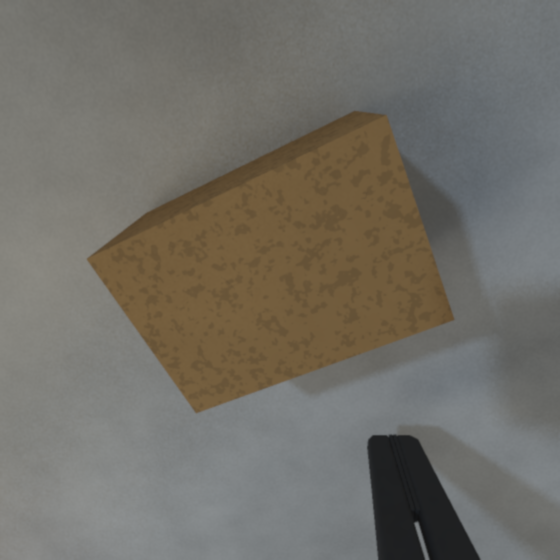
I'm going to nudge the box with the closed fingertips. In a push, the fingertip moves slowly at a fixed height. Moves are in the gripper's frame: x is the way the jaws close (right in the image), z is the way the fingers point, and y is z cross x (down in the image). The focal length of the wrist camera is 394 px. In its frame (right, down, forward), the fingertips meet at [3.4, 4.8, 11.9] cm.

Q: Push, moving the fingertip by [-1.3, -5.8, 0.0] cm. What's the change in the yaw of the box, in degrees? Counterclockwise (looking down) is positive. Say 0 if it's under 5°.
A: 21

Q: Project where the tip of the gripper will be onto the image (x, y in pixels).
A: [365, 262]

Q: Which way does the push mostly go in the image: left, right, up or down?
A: up

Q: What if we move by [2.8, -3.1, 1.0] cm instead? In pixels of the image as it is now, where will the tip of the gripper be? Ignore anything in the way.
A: [492, 333]
